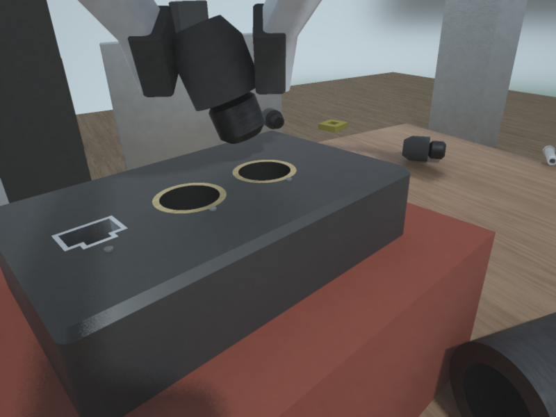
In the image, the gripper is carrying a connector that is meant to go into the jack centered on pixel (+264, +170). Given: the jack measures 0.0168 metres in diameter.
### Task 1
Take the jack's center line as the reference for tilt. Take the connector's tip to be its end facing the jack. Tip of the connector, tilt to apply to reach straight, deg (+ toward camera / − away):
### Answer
-2.3°

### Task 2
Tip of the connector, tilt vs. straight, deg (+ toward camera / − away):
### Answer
2.3°

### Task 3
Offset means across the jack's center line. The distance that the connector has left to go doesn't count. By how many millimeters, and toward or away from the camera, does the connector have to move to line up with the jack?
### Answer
10 mm toward the camera.

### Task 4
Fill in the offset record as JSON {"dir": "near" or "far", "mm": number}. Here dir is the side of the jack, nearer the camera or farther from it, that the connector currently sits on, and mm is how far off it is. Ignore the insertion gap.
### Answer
{"dir": "far", "mm": 10}

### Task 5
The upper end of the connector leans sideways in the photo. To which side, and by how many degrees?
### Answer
Left, 19.2°

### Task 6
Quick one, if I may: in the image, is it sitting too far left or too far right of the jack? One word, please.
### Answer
left

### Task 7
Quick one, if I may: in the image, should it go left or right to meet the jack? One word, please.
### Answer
right

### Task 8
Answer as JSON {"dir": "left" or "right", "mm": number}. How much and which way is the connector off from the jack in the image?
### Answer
{"dir": "left", "mm": 5}
